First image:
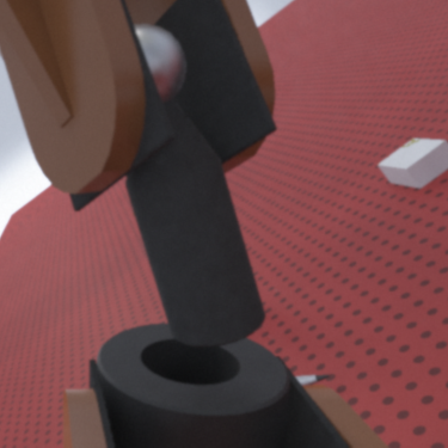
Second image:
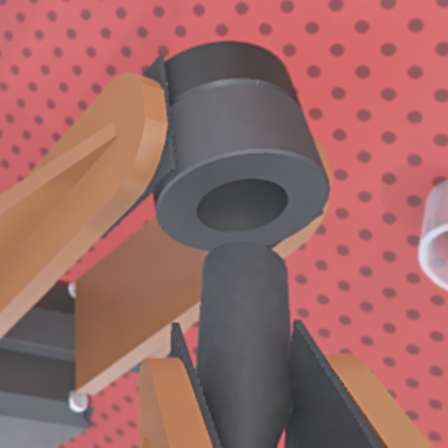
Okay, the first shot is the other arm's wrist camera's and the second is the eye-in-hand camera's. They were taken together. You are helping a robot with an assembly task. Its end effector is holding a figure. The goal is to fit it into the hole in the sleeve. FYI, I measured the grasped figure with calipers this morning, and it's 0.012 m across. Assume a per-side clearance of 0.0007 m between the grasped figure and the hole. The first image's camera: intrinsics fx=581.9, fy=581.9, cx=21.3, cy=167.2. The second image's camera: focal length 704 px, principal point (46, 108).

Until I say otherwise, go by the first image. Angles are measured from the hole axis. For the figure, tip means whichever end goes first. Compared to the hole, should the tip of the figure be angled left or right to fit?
Left.

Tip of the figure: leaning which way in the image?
Right

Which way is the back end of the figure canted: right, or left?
It's canted left.

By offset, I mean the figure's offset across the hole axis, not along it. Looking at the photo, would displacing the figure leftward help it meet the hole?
Yes

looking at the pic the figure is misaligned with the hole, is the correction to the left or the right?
to the left

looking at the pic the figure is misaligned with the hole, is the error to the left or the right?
to the right

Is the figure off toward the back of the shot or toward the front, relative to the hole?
Toward the front

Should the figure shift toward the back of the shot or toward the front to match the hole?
Toward the back
